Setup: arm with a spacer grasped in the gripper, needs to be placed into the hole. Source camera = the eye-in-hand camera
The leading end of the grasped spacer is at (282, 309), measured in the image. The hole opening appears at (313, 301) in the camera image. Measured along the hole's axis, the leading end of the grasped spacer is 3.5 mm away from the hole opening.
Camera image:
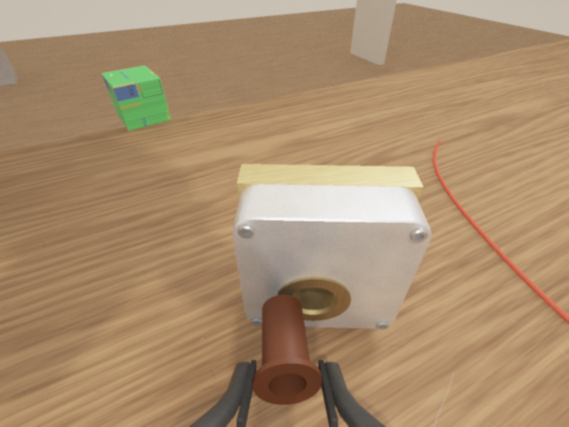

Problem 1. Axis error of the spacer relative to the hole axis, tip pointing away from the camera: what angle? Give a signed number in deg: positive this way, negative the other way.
12
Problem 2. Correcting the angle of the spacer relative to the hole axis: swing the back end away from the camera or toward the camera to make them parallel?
away
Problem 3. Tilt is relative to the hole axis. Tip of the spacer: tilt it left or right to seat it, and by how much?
Right by 6°
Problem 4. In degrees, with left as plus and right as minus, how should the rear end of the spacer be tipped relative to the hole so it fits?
+6°
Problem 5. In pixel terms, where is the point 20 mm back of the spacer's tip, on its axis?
(285, 350)
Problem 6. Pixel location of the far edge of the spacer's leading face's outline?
(282, 323)
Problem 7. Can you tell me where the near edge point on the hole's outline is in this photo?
(314, 289)
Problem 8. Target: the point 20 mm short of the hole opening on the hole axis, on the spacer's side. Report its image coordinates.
(315, 346)
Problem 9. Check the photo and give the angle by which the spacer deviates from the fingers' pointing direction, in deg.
30°
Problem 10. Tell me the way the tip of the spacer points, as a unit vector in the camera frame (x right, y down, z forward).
[-0.07, -0.50, 0.86]
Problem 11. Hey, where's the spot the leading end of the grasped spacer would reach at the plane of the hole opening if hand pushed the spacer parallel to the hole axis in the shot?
(282, 302)
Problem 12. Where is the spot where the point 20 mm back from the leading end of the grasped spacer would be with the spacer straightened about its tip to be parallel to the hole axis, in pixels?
(279, 356)
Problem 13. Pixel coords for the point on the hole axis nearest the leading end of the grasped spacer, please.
(313, 308)
